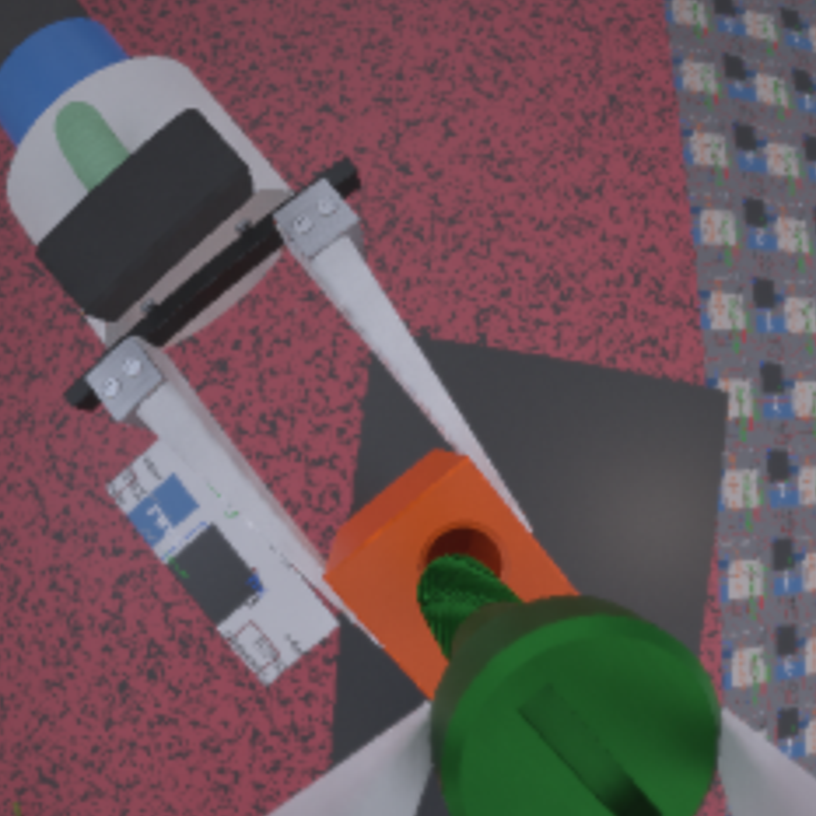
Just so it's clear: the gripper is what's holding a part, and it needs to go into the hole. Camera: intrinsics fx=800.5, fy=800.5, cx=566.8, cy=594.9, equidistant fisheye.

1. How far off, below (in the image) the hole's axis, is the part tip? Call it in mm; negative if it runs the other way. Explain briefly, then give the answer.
Tip at [454, 591], hole at [464, 567]
Gap along the axis ≈ 6.5 mm
Pushed straight in, it lands at [451, 586]
Its miss has a component of 18.9 px toward the bottom of the picture
Scale that way ≈ 3.84 px/mm
Offset = 18.9 / 3.84 = 4.9 mm
=> 4.9
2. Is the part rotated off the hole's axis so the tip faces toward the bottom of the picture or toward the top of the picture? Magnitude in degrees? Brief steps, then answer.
Tip at [454, 591]
50 mm back along its center line: [496, 645]
If it were straight, that would be at [481, 642]
The difference has a component of 4.1 px toward the bottom of the picture
At about 5.1 px/mm, that's 4.1 / 5.1 = 0.8 mm
Its tail end leans asin(0.8 / 50) = 1° that way, so its tip points toward the top of the picture
=> 1 degree up
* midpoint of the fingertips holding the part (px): [576, 722]
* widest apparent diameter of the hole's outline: 79 px
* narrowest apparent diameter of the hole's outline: 76 px
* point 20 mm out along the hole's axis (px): [474, 581]
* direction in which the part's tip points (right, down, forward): [-0.30, -0.21, 0.93]
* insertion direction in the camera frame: [-0.24, -0.20, 0.95]
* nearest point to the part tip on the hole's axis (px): [467, 571]
